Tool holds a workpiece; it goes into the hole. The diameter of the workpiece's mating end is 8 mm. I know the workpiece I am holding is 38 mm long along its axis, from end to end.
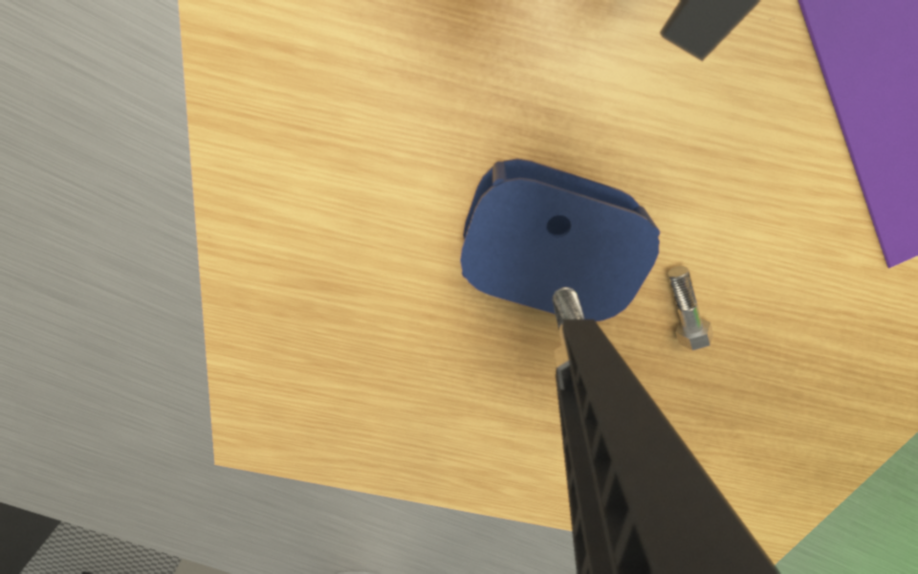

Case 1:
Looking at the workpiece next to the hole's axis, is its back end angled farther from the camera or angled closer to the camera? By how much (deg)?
Closer, 1.4°
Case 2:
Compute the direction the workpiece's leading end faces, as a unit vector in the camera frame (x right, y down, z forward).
[0.06, -0.51, 0.86]
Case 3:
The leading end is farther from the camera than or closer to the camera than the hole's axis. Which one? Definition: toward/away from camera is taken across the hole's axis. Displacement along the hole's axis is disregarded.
Farther
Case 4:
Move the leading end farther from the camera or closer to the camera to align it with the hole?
Closer
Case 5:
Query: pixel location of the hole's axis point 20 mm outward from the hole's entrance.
x=566, y=253
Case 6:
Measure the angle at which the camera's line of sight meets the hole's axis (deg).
26.1°
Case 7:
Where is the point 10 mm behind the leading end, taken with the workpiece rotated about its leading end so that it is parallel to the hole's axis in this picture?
x=569, y=316
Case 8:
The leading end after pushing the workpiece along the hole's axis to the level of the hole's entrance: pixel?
x=555, y=259
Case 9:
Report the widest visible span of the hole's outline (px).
25 px
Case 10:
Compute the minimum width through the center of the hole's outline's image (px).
22 px
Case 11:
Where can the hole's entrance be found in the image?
x=558, y=226
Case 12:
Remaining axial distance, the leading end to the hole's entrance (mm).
25.0 mm
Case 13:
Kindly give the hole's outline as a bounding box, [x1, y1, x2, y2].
[546, 215, 571, 237]
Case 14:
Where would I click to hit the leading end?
x=564, y=297
